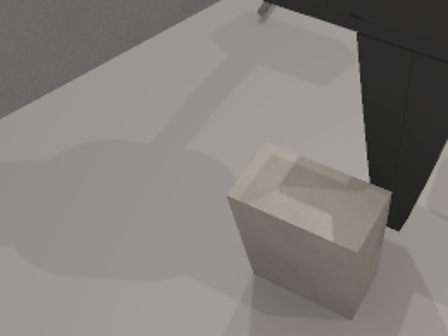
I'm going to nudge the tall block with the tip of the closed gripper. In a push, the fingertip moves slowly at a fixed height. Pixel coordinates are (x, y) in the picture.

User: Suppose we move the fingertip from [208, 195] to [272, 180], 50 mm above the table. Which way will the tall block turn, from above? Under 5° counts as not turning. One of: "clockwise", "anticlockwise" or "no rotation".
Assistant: clockwise

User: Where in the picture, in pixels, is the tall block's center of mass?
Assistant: [312, 239]

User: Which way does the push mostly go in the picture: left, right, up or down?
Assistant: right
